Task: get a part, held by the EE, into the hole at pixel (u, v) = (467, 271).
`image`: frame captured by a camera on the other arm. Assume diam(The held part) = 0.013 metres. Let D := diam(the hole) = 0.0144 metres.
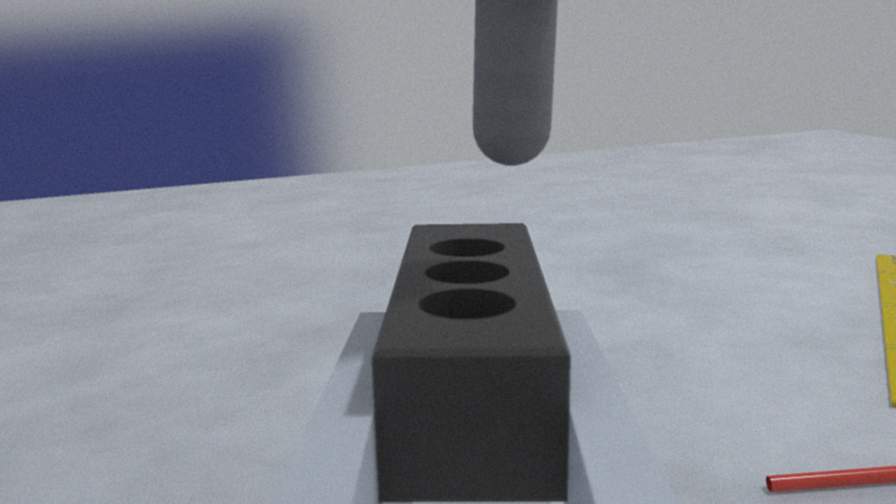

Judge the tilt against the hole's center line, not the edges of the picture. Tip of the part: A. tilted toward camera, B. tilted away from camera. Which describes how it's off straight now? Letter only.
B

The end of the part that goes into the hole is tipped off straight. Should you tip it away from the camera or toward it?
toward

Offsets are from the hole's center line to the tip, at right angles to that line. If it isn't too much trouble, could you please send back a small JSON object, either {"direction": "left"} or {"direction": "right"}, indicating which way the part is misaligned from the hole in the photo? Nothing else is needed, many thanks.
{"direction": "right"}

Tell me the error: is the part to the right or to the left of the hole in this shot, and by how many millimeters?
To the right, 7.3 millimeters

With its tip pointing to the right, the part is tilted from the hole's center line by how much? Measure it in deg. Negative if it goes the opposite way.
-2

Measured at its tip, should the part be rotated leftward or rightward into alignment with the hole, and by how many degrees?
Rightward, 2°

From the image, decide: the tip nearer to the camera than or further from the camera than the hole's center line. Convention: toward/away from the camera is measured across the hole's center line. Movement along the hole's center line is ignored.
Further

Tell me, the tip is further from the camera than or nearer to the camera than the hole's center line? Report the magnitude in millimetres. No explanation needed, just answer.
4.6 mm further

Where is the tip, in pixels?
(510, 164)

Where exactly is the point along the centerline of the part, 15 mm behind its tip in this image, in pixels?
(513, 72)

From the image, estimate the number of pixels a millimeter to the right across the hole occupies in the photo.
6.0

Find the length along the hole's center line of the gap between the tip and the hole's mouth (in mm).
17.2

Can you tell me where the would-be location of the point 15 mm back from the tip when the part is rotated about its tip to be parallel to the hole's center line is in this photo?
(510, 72)

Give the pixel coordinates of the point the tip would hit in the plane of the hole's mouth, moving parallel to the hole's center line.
(510, 264)

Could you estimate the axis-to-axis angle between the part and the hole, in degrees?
3
